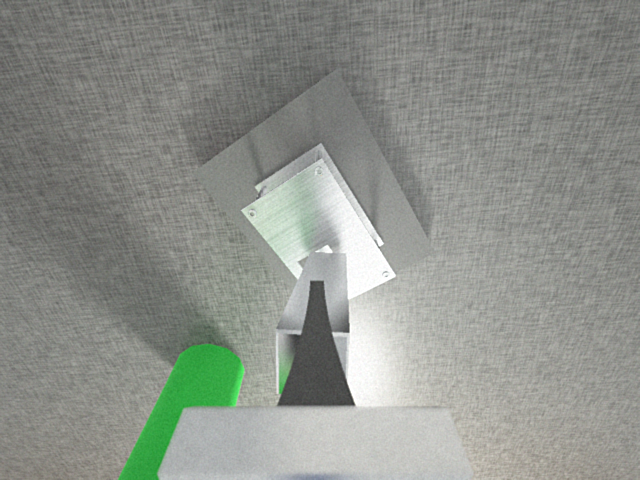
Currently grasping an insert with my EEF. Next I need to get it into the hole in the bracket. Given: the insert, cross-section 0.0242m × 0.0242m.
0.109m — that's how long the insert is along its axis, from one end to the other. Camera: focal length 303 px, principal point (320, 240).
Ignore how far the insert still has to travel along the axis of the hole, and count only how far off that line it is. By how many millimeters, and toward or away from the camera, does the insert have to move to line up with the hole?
2.3 mm away from the camera.
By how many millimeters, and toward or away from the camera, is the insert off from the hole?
2.3 mm toward the camera.
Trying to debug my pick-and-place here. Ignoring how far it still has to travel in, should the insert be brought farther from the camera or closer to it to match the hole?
Farther
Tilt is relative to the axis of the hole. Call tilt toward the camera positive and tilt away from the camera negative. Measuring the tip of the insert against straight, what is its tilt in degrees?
-17°
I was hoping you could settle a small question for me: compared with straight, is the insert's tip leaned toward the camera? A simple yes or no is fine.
No
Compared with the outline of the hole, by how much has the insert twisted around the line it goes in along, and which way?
Clockwise, 33°.
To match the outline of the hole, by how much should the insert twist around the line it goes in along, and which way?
Anticlockwise, 33°.
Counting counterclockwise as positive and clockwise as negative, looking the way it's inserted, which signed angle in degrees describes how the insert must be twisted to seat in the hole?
33°
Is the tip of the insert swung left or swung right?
It's swung right.
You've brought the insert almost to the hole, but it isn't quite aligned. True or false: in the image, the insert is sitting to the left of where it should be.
False
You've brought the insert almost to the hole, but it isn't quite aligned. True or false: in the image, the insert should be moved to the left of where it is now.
True
